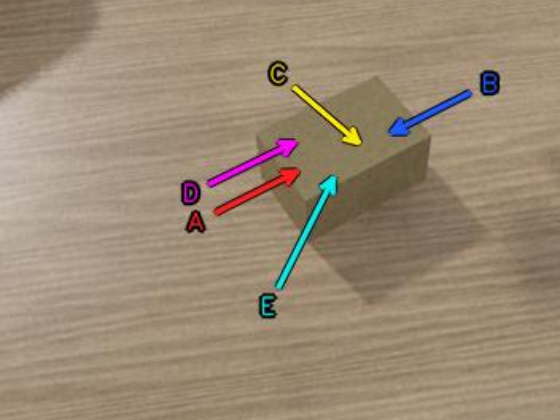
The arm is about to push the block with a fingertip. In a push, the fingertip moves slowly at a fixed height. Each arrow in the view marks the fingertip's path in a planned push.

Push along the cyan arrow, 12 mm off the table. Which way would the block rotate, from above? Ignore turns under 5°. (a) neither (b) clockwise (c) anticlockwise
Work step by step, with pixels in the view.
The push goes from [278, 286] to [333, 178].
In the view, it goes mostly up.
The center of mass is at [343, 157].
The push's line passes through the center of mass.
Pushing up, through the center of mass, slides it with almost no turn.
Answer: a
